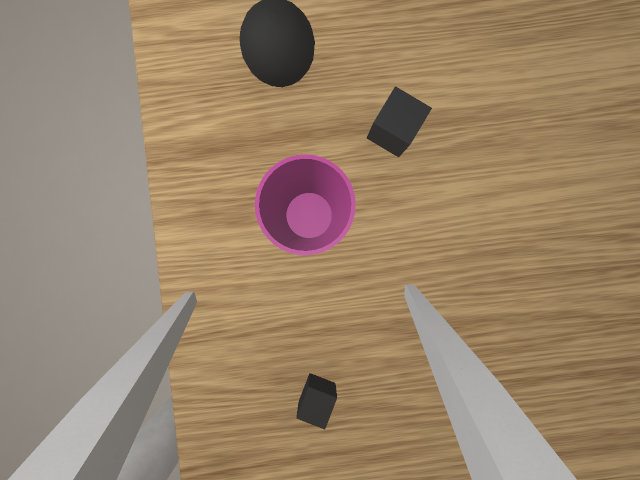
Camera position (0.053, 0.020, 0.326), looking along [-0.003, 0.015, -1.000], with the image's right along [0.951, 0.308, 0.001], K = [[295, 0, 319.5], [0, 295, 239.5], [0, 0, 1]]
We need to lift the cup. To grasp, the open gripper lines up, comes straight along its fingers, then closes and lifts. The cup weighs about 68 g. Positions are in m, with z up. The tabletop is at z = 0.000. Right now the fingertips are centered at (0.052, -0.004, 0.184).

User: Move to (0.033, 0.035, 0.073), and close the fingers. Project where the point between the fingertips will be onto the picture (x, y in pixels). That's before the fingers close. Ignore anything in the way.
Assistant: (302, 220)

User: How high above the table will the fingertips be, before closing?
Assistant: 0.073 m

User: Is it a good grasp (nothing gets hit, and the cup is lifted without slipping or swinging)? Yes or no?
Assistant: Yes

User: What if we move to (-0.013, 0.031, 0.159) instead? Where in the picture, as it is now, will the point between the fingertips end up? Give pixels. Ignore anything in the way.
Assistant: (213, 191)

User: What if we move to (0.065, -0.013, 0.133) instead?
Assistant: (320, 299)

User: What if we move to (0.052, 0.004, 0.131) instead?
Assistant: (309, 267)

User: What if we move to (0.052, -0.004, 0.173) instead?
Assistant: (301, 289)
